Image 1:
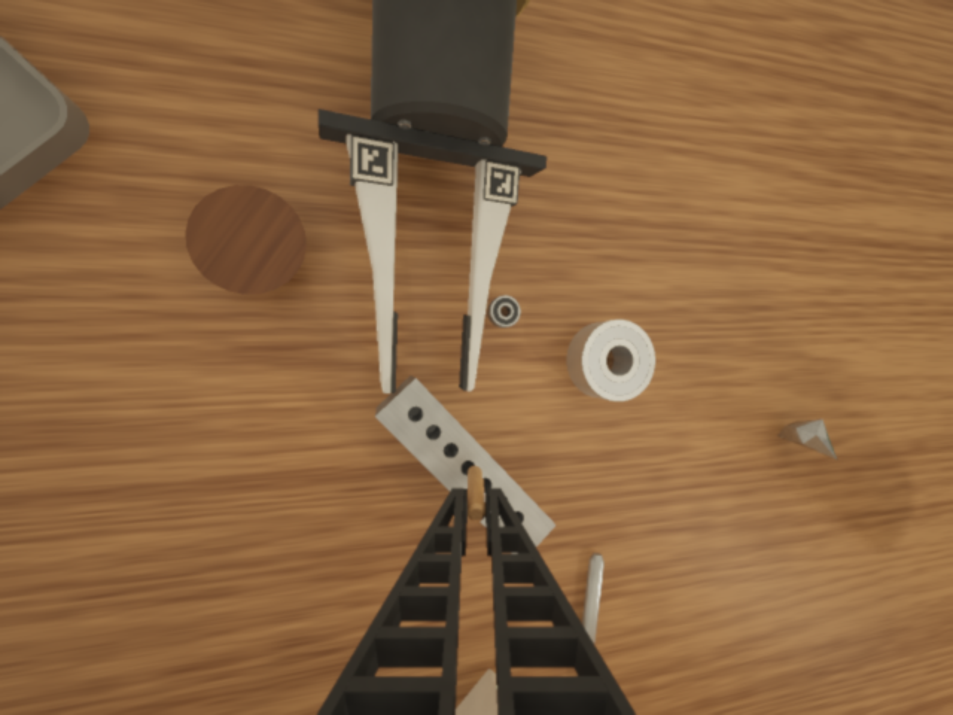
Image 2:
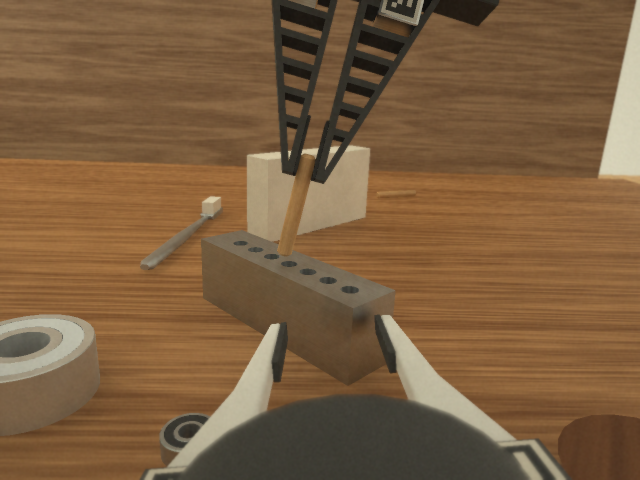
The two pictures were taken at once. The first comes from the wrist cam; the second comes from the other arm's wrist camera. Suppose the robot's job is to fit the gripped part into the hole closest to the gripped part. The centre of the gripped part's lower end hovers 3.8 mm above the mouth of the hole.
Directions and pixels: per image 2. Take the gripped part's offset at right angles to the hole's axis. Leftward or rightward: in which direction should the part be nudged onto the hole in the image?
Rightward

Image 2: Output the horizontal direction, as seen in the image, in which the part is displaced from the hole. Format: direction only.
left
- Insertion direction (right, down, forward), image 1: [-0.23, -0.01, 0.97]
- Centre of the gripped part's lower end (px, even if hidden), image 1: [475, 471]
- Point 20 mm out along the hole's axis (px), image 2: [290, 219]
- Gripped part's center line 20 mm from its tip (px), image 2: [294, 210]
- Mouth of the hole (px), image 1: [468, 467]

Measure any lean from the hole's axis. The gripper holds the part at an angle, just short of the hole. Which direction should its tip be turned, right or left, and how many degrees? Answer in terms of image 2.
Right, 12 degrees

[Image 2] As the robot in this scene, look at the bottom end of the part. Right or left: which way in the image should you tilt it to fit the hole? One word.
right
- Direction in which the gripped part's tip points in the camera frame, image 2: [-0.25, 0.93, 0.26]
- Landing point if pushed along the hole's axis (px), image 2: [283, 263]
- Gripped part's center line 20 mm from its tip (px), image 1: [475, 488]
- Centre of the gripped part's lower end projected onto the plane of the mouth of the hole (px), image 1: [473, 469]
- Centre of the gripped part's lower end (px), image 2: [283, 254]

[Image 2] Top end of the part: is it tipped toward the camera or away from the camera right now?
away

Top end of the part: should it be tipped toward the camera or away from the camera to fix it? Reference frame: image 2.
toward
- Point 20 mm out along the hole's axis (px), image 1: [478, 481]
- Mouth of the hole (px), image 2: [289, 263]

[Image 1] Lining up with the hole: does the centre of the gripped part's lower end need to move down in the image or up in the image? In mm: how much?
0.9 mm up

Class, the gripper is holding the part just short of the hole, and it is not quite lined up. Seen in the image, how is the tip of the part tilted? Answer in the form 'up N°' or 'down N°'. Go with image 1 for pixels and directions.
up 2°
